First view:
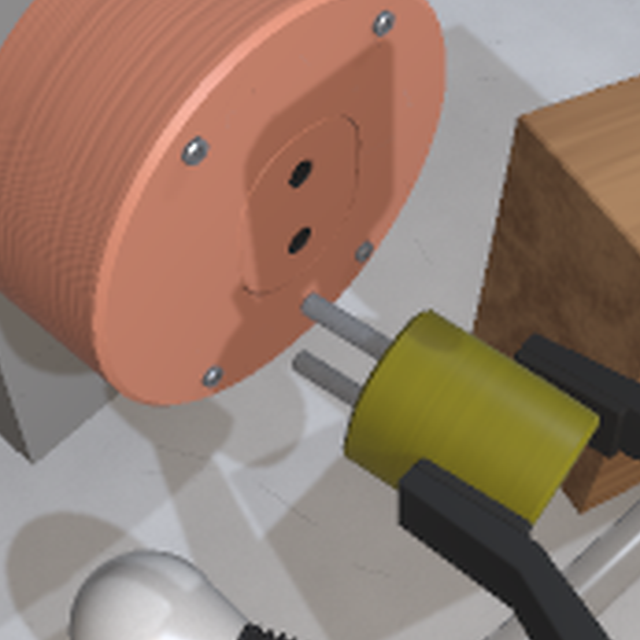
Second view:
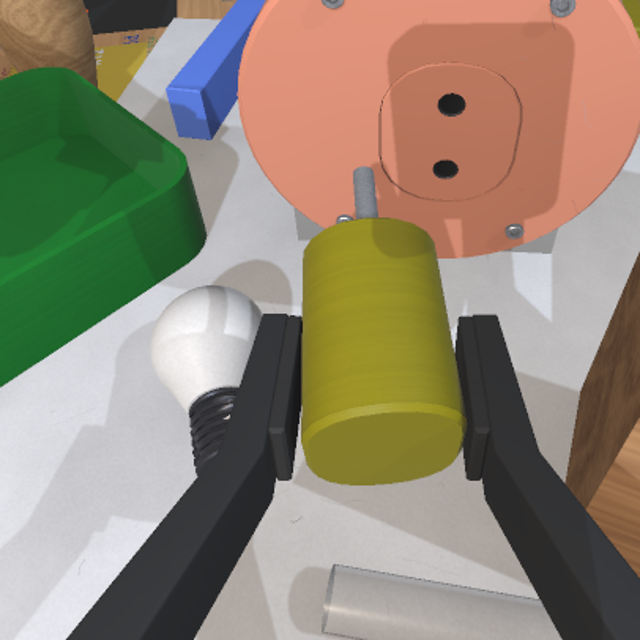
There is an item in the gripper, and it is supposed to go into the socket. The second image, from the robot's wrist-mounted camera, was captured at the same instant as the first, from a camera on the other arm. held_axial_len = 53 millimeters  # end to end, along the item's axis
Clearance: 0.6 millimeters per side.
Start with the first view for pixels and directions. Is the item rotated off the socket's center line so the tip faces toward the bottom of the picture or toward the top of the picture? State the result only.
down

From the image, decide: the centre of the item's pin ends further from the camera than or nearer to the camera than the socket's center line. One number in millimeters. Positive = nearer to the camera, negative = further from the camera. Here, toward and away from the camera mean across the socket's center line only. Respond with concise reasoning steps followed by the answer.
The first view: tip at (301, 331), socket at (300, 208)
The second view: tip at (364, 201), socket at (448, 138)
Let g be the gap along the axis, d the offset away from the first view's camera, and s the offset downward in the first view
s ≈ 18.4 mm
In the first view it looks 13.0 mm out along the axis: 0.89 g + 0.45 d - 0.02 s = 13.0
In the second view it looks -18.7 mm across the axis (right is positive): 0.44 d - 0.9 s = -18.7
Solving: g = 17.5 mm, d = -4.9 mm
=> 4.9

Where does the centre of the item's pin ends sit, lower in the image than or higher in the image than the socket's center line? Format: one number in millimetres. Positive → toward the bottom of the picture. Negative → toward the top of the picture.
18.4

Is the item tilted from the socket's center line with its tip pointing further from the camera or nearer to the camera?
nearer
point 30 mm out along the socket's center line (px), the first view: (422, 294)
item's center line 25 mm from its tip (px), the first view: (418, 404)
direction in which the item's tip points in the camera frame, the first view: [-0.82, -0.55, 0.15]
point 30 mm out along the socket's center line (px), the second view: (449, 230)
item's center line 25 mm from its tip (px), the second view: (372, 299)
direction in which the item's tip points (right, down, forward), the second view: [-0.09, -0.73, 0.68]
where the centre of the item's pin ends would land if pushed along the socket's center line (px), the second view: (371, 152)
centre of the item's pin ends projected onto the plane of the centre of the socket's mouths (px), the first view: (232, 279)

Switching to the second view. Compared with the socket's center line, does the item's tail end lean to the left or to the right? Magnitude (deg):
9 deg right
